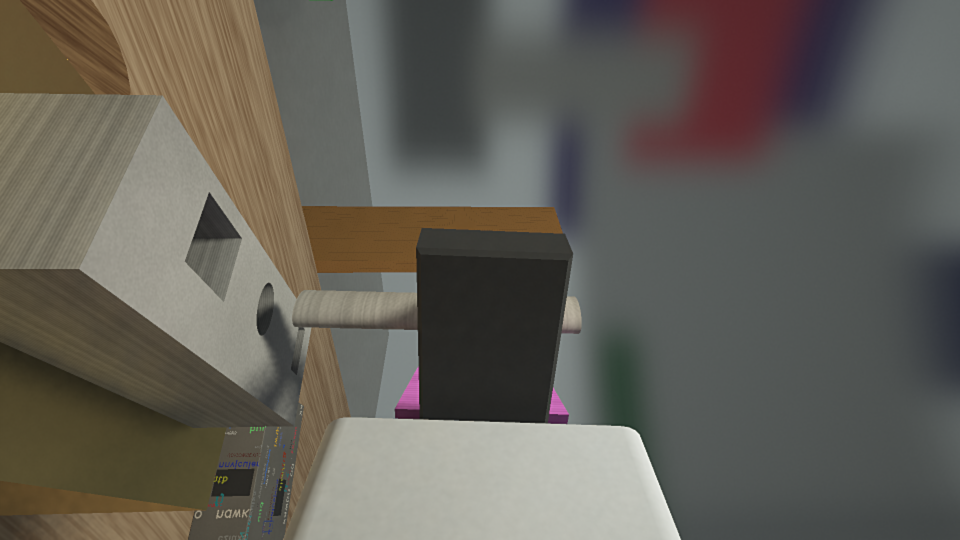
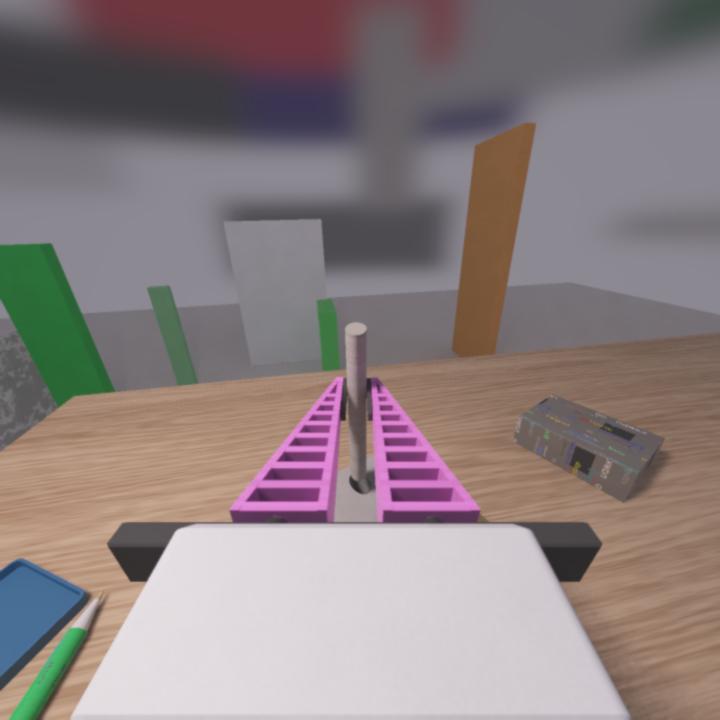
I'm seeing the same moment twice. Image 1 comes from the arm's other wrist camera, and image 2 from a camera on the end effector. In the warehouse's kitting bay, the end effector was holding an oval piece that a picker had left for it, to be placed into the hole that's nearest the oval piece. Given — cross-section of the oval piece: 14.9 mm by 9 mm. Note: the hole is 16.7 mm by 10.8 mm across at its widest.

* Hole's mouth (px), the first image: (265, 308)
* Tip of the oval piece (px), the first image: (301, 308)
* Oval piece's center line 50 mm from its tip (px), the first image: (469, 312)
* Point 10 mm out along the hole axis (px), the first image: (299, 308)
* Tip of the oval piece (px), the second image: (358, 470)
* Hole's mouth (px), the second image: (360, 483)
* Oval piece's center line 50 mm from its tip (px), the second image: (357, 392)
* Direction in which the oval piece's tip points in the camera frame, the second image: [0.01, 0.89, 0.45]
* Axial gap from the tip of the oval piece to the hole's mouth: 1.07 cm
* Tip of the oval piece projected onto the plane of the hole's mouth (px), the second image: (358, 484)
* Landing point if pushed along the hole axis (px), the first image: (264, 308)
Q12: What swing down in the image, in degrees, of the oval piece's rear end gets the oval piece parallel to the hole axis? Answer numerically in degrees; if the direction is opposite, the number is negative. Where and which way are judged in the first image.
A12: -1.7
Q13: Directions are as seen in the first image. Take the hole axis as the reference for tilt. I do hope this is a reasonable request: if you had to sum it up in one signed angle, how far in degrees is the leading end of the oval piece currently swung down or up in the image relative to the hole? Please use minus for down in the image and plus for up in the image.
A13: +1.7°
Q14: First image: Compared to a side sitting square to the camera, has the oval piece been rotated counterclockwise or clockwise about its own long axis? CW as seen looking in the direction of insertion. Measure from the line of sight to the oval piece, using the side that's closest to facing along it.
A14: Counterclockwise
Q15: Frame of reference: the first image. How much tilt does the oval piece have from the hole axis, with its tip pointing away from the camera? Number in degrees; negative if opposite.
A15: 1.4
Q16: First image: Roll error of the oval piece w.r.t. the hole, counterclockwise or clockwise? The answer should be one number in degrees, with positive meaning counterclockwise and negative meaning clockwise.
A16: -32.0
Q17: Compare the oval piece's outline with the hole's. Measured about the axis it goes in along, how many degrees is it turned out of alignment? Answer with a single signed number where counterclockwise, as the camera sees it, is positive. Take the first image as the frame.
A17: -32.0 degrees
